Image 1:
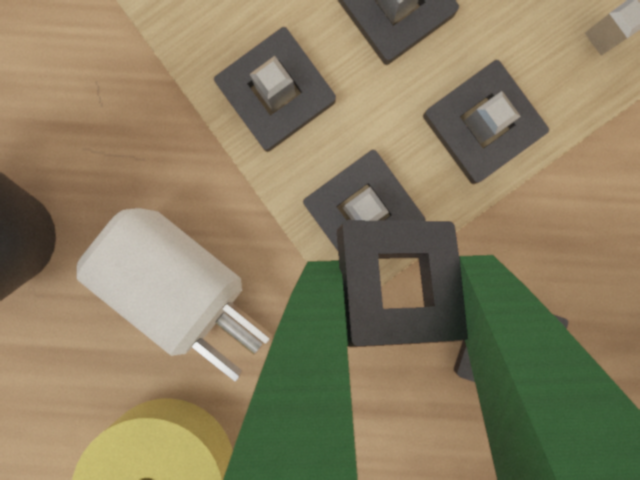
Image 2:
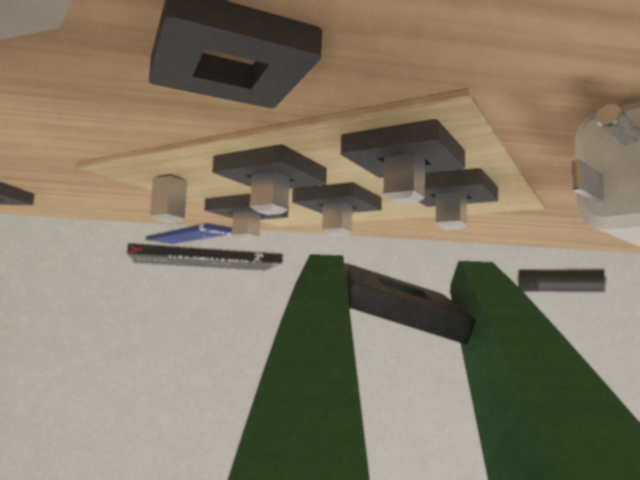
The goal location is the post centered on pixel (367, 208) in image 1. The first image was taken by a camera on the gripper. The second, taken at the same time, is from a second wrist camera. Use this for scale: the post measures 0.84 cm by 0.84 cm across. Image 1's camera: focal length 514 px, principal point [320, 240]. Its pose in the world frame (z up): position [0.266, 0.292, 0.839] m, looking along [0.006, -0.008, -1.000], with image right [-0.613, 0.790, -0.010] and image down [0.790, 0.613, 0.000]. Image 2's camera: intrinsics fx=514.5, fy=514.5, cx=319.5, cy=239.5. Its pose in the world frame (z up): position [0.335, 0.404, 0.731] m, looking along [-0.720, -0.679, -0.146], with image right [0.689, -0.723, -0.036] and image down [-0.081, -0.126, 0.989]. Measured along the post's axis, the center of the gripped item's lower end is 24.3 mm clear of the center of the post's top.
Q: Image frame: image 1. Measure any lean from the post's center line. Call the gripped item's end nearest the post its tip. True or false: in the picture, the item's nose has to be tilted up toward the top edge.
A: True

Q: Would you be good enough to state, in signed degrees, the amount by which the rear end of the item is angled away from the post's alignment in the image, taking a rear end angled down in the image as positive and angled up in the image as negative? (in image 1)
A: -15°

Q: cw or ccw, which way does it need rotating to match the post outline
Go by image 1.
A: ccw

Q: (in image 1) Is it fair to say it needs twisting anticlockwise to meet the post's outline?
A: Yes

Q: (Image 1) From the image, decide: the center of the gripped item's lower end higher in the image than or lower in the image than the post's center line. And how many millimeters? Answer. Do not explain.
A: Lower, 18 mm

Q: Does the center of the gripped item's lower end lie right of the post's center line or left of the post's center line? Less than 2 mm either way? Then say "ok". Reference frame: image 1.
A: Right
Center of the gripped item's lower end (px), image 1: [397, 284]
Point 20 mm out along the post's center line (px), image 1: [374, 203]
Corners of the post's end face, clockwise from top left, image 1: [352, 206], [369, 193], [382, 210], [364, 223]
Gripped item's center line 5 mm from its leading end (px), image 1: [405, 280]
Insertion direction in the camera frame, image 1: [0.01, 0.00, 1.00]
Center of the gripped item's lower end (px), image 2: [404, 288]
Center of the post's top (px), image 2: [404, 200]
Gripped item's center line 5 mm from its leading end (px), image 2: [396, 309]
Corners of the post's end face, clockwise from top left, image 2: [389, 199], [410, 197], [417, 202], [398, 203]
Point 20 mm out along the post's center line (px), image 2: [403, 275]
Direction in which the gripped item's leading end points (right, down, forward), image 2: [0.31, -0.95, -0.09]
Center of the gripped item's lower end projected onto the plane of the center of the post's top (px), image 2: [405, 182]
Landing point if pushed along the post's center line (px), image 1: [384, 276]
